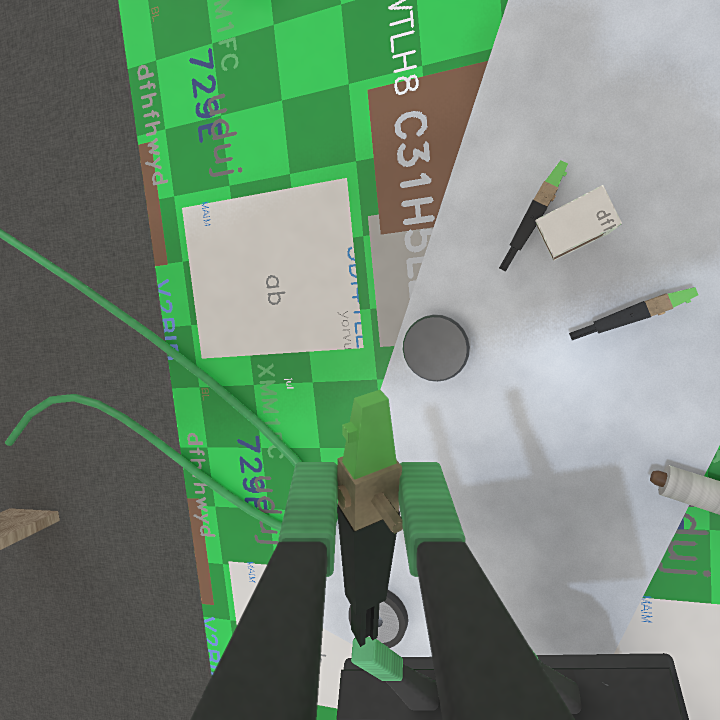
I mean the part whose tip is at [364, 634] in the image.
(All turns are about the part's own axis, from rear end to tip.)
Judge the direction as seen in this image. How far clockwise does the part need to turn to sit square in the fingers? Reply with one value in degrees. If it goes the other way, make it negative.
27

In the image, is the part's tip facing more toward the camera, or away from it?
away

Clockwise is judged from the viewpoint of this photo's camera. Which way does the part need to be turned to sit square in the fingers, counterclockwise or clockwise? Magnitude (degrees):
27° clockwise
